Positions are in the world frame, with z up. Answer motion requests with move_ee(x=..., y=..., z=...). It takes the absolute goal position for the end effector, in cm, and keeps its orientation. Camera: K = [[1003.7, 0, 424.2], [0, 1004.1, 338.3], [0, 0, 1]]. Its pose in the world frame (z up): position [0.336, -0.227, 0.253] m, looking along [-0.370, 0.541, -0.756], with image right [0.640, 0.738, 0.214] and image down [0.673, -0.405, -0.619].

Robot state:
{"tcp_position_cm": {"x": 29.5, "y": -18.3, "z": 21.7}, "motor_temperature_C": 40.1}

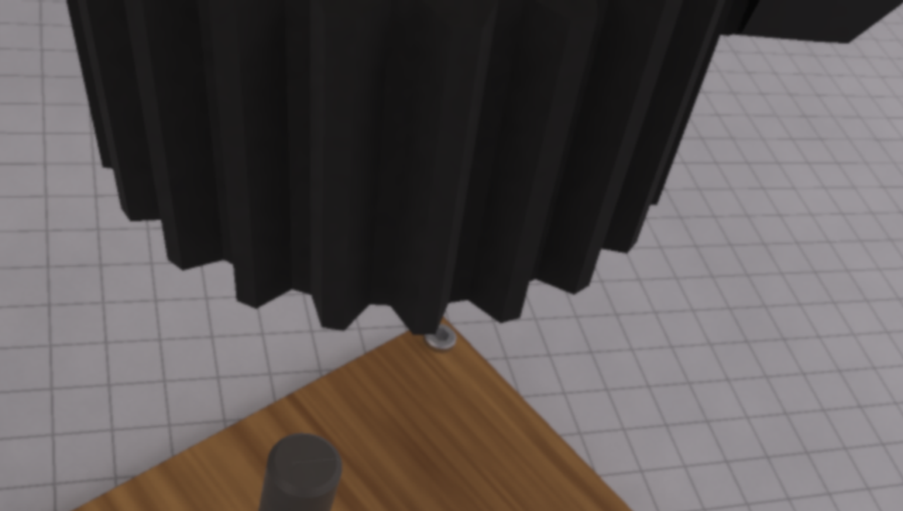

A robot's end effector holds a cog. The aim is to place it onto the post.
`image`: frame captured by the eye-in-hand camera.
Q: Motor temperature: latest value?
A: 40.1 C
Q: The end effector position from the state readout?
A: {"x": 29.5, "y": -18.3, "z": 21.7}
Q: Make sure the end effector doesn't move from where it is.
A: move_ee(x=29.5, y=-18.3, z=21.7)
